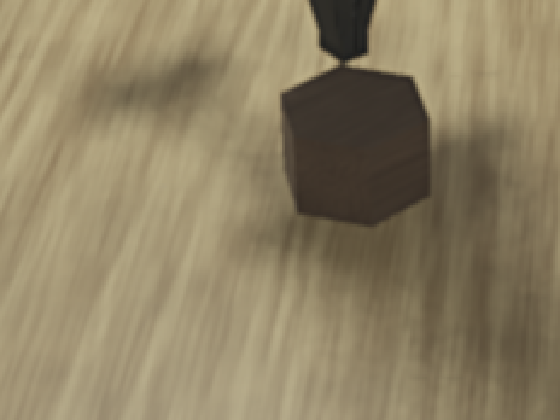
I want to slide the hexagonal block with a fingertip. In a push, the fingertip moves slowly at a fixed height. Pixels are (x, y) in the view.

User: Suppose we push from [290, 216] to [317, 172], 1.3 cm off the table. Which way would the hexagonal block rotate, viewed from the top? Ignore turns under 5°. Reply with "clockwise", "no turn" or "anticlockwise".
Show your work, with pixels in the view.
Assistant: In the view, it goes mostly up.
The center of mass is at [355, 144]. Projected to the push's height, it's at [355, 156].
The push's line passes left of the center of mass.
Pushing up, left of the center of mass, turns it clockwise.
Answer: clockwise
